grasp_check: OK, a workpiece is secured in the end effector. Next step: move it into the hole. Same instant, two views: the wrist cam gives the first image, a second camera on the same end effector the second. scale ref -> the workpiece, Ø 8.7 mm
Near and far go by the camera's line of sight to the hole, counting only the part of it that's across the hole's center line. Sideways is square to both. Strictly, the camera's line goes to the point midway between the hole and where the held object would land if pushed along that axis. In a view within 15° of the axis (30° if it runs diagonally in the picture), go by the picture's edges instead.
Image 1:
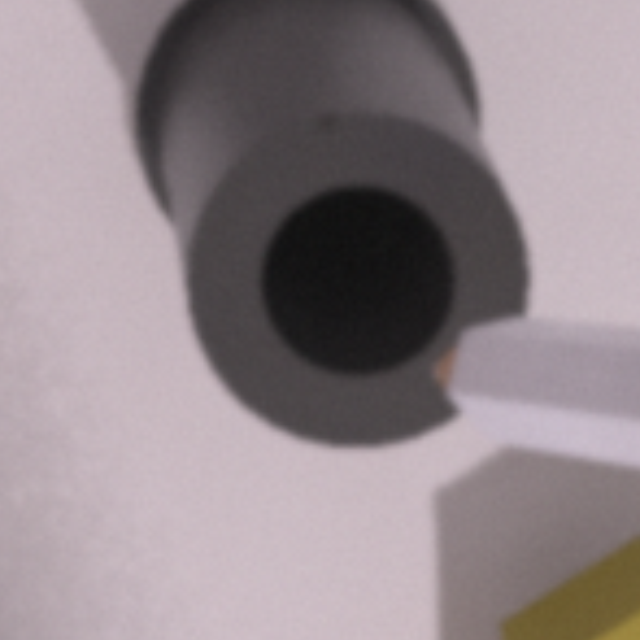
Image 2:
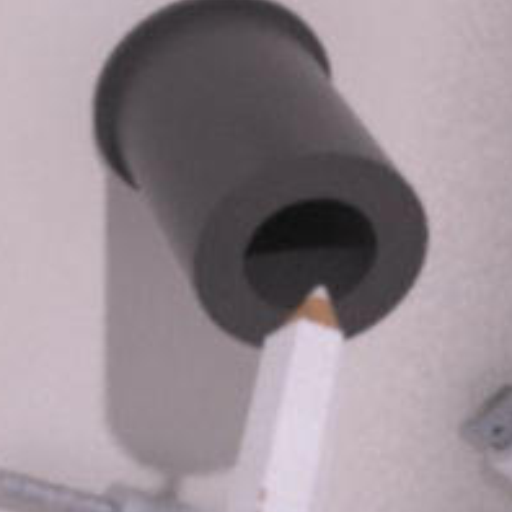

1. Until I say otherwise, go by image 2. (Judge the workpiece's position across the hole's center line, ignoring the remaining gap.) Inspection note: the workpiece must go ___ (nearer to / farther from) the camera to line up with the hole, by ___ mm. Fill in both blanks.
Farther from, 4.7 mm

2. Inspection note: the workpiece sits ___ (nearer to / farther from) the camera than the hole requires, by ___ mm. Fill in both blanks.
Nearer to, 4.7 mm

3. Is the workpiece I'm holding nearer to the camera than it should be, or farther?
It's nearer than it should be.

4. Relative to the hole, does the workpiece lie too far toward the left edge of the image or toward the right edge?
It lies too far toward the left edge.

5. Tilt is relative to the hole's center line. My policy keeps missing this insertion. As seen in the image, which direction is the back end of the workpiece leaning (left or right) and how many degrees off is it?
Left, 23.0 degrees
